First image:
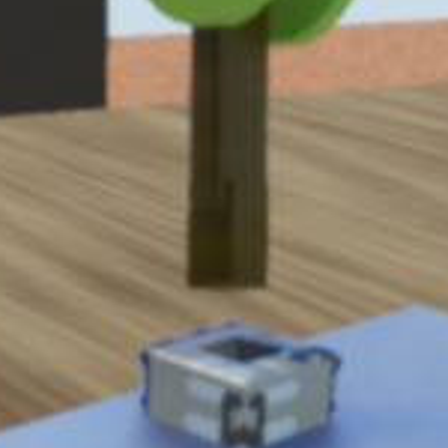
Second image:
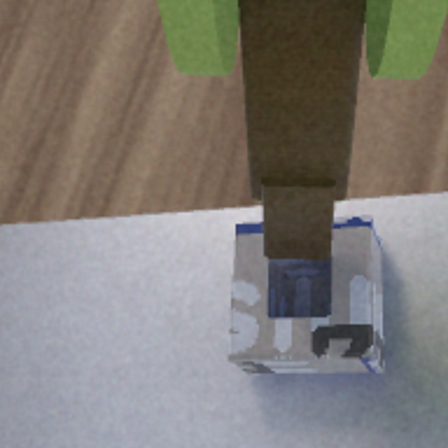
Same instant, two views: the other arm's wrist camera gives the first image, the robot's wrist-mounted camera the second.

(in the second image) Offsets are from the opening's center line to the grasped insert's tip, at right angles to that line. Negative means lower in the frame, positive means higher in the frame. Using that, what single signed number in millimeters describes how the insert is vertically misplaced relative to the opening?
+3.4 mm
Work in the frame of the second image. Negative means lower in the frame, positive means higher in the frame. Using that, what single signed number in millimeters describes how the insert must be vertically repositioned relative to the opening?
-3.4 mm
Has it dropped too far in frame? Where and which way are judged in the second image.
No
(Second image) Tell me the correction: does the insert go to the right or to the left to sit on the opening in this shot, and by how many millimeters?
To the left, 1.2 millimeters
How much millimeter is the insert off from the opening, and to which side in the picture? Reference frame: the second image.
1.2 mm to the right
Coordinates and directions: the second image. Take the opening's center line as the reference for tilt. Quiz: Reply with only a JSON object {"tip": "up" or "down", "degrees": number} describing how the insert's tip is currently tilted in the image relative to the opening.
{"tip": "down", "degrees": 15}
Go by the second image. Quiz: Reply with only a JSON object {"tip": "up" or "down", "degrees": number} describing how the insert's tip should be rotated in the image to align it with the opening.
{"tip": "up", "degrees": 15}
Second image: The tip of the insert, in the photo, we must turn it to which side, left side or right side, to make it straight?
right
